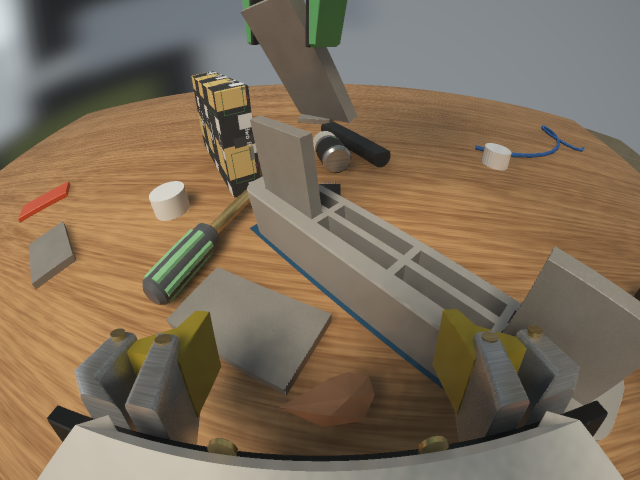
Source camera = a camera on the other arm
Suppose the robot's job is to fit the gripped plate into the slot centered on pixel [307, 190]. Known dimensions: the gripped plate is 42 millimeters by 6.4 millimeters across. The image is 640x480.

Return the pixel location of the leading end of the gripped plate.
(326, 114)

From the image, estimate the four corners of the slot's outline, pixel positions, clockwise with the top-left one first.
(279, 179), (289, 174), (339, 202), (328, 208)

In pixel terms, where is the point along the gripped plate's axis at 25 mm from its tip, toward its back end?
(307, 76)

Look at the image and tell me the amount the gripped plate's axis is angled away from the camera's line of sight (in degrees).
63

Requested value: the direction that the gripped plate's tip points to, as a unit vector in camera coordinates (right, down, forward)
[0.38, 0.54, 0.75]

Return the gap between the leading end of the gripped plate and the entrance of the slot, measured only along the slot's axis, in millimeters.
34.2

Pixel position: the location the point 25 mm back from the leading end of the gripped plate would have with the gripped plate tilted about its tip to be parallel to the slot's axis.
(322, 70)

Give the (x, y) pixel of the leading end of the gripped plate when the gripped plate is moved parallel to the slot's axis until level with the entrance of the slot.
(331, 167)

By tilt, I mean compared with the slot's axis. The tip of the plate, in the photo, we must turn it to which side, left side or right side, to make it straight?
left

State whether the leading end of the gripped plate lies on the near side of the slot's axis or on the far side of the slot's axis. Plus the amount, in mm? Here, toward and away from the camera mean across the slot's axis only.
21.5 mm to the far side

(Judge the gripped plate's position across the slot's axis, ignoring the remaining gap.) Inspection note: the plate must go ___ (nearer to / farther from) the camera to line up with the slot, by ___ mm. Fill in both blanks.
Nearer to, 21.5 mm

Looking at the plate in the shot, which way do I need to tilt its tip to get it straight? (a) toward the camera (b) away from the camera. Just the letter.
a

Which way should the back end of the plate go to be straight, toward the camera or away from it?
Away from the camera, by 8°.
